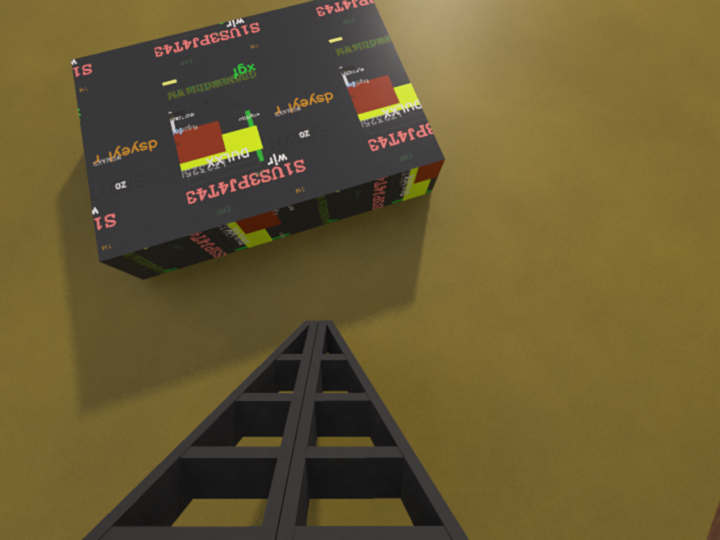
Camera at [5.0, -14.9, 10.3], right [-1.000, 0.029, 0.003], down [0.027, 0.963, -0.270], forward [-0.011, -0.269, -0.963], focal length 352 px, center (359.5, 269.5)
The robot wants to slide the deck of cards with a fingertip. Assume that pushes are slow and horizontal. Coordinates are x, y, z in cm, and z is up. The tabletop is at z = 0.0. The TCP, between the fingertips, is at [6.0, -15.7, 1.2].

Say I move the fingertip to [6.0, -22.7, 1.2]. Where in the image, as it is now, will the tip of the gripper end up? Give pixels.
[320, 104]

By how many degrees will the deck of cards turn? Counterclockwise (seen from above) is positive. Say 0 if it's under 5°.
30

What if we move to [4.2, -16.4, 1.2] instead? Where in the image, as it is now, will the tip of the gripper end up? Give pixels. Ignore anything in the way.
[390, 308]

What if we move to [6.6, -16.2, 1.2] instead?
[298, 317]

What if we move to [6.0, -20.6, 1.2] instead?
[319, 165]

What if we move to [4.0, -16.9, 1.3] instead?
[397, 287]
